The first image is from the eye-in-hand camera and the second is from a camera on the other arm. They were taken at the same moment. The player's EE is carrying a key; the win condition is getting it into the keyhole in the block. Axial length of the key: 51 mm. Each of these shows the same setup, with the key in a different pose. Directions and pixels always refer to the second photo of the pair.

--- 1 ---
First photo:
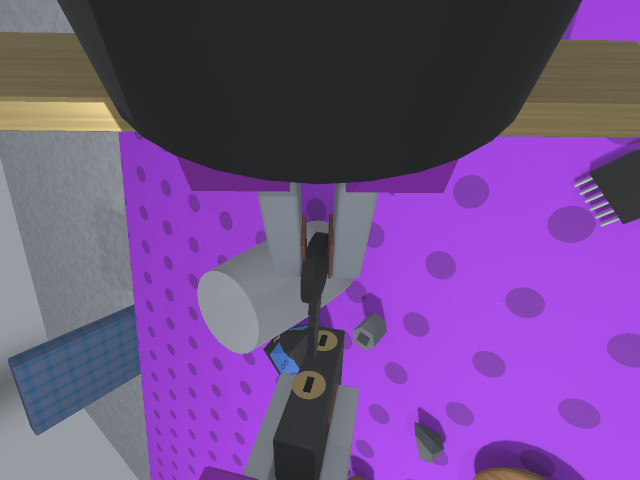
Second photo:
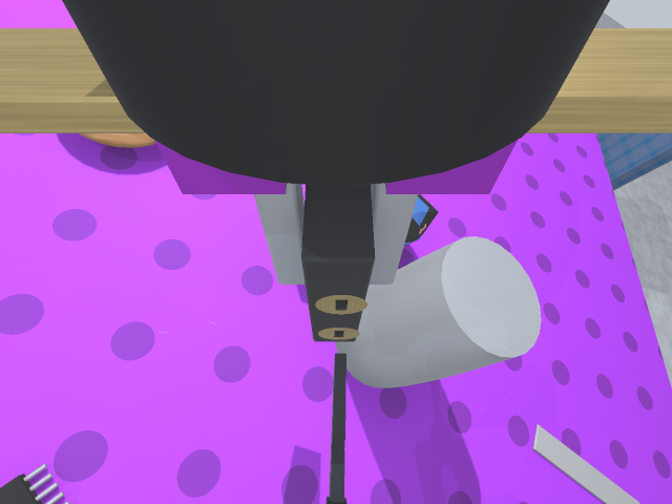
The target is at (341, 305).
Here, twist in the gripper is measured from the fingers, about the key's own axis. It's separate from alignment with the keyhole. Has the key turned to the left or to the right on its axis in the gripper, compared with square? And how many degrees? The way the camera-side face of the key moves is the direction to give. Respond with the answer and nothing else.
16° right

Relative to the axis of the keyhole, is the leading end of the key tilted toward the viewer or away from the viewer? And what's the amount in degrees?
0°

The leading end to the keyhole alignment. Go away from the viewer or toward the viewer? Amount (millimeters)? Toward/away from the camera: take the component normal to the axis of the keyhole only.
2.6 mm toward

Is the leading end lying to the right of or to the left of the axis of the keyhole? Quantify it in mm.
0.3 mm left
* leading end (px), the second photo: (340, 354)
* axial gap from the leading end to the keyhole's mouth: 11.6 mm

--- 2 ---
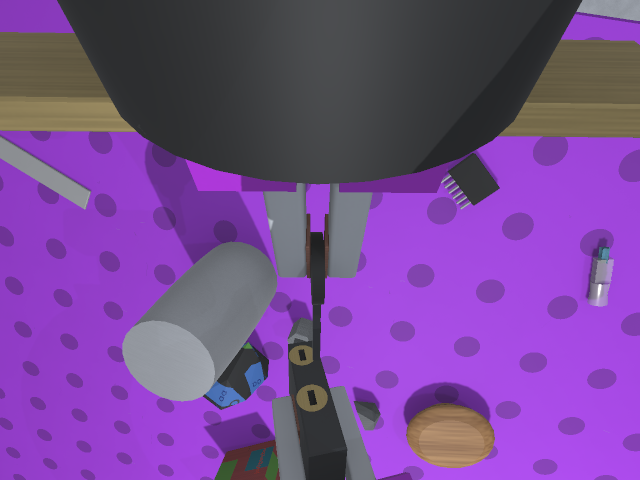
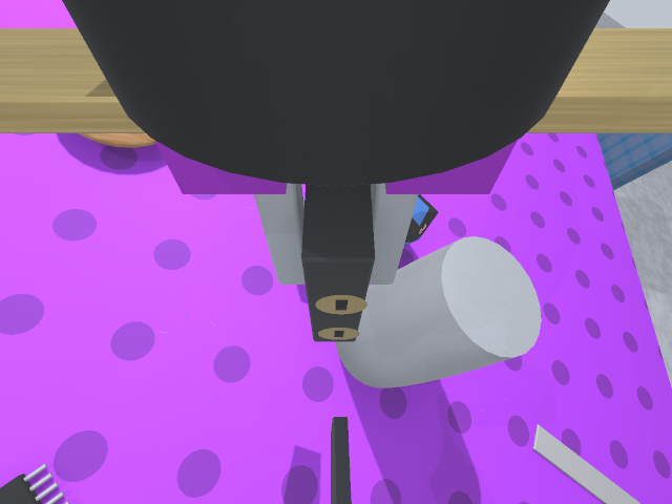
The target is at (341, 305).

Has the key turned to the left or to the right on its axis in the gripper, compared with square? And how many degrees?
3° left

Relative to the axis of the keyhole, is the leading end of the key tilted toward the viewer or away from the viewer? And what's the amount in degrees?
1° away

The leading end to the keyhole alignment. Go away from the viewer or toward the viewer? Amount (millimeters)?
4.1 mm away

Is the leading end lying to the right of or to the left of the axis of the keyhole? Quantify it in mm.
0.4 mm left
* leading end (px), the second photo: (340, 417)
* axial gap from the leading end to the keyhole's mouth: 25.8 mm

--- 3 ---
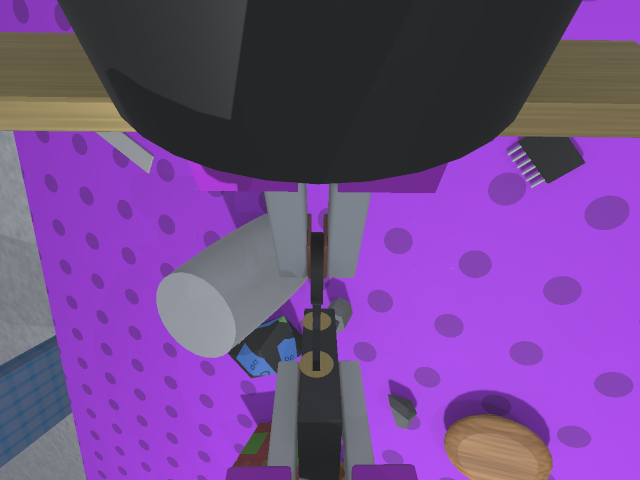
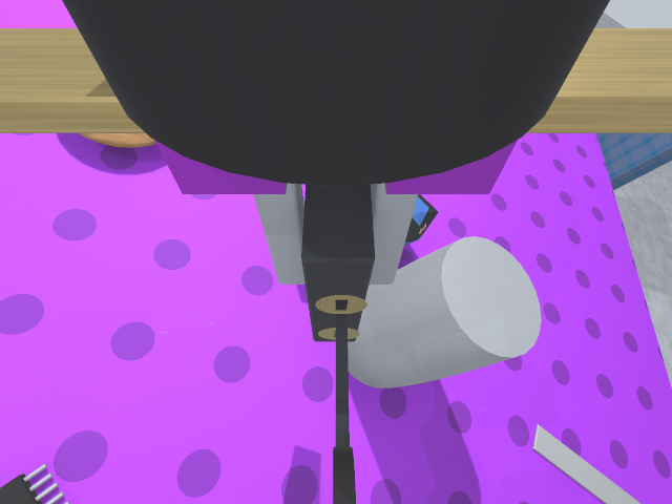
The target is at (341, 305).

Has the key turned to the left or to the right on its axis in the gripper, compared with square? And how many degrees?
0°

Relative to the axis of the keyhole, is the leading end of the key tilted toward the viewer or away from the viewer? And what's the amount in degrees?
0°

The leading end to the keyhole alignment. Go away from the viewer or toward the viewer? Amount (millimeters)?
0.0 mm

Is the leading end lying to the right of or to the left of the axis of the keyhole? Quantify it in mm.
0.0 mm
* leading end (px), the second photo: (341, 315)
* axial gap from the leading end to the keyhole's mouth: 2.7 mm

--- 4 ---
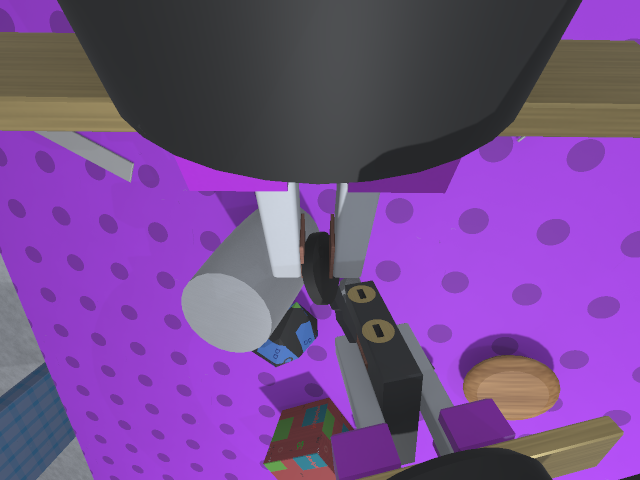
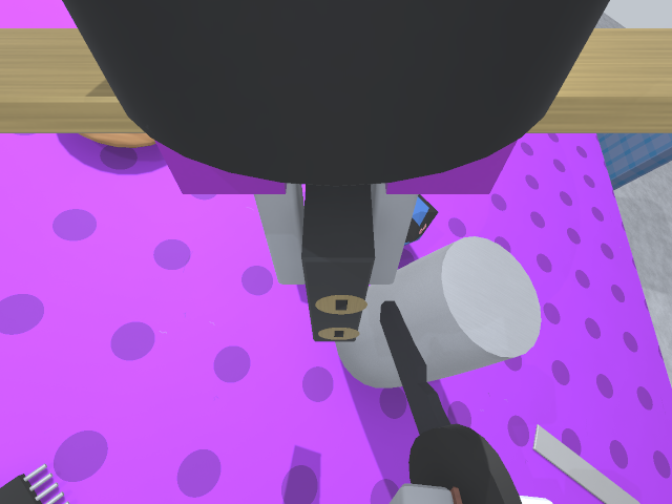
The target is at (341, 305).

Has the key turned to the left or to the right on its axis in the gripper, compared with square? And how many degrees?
14° right

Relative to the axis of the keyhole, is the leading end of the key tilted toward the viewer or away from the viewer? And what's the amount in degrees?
3° away

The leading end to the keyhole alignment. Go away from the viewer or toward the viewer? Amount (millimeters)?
2.1 mm away

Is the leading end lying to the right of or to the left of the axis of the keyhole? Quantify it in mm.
11.4 mm right
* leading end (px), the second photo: (387, 302)
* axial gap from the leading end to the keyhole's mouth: 0.6 mm

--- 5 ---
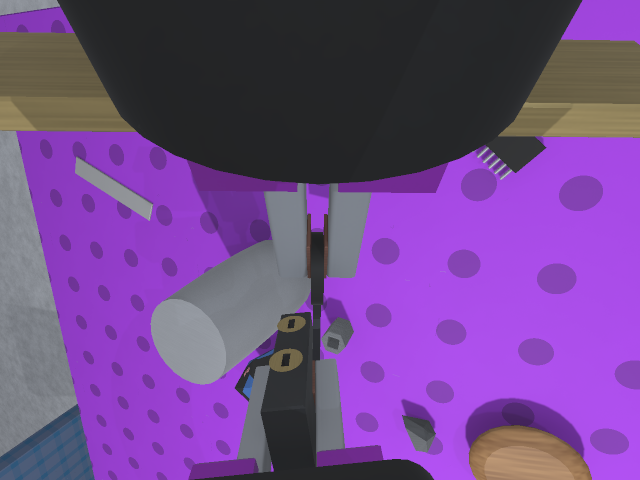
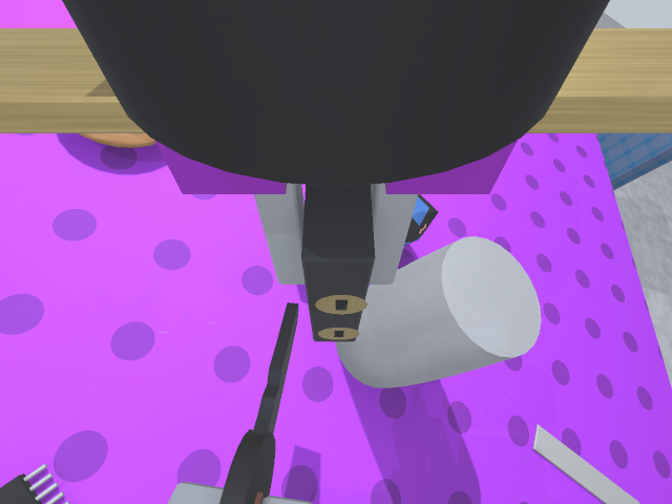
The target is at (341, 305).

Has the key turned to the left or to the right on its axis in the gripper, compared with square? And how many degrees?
1° left

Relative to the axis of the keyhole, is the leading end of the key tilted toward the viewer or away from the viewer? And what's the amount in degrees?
7° away

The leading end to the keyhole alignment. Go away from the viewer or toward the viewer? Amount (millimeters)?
1.5 mm away

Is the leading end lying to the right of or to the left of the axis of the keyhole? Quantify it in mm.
12.0 mm left
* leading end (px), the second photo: (293, 305)
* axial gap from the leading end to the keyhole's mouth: 0.9 mm

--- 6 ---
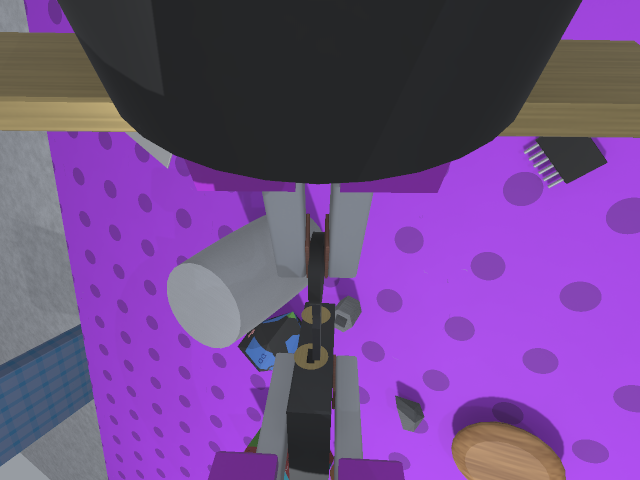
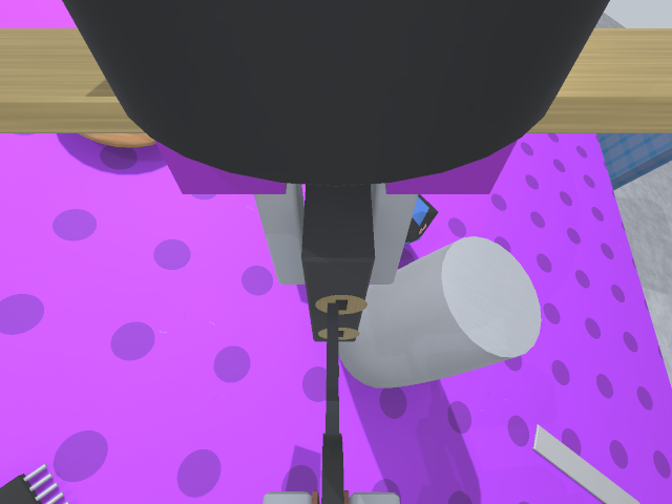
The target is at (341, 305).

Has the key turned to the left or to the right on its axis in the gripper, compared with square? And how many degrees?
5° right

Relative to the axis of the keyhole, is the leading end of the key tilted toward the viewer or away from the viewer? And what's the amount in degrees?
0°

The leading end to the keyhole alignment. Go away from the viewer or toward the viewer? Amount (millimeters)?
1.4 mm away

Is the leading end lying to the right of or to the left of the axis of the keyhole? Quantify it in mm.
2.1 mm left
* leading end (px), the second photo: (332, 304)
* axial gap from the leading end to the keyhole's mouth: 0.4 mm
